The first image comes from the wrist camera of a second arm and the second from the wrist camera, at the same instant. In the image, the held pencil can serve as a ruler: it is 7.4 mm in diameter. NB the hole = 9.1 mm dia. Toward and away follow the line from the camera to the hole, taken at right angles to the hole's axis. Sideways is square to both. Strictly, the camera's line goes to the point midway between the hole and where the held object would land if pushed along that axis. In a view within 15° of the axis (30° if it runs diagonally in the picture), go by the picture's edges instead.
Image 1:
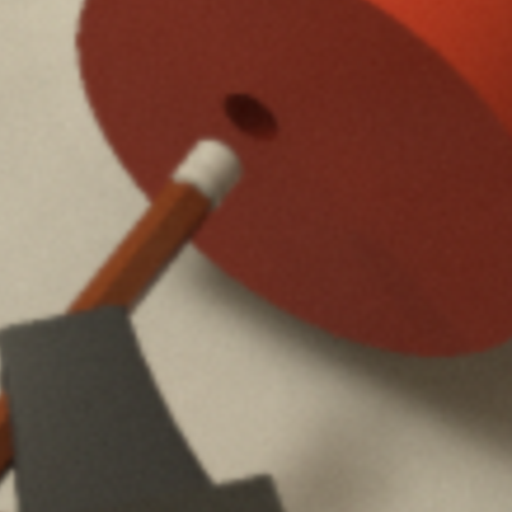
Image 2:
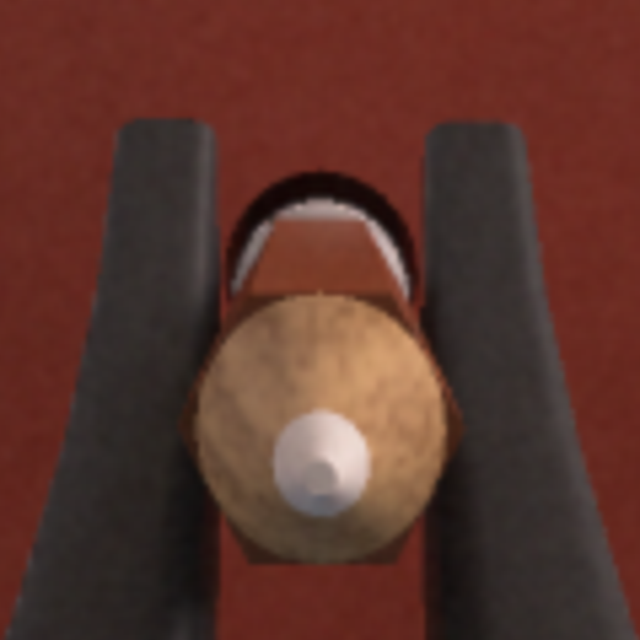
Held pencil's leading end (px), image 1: (223, 156)
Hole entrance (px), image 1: (251, 117)
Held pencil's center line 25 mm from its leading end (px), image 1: (124, 281)
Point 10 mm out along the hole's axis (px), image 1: (213, 164)
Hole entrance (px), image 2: (321, 274)
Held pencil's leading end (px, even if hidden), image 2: (320, 290)
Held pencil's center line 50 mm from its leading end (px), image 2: (320, 367)
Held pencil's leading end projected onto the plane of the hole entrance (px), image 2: (320, 282)
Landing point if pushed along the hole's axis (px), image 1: (253, 118)
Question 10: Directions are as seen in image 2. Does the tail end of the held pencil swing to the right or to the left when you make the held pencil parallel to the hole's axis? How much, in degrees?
0°
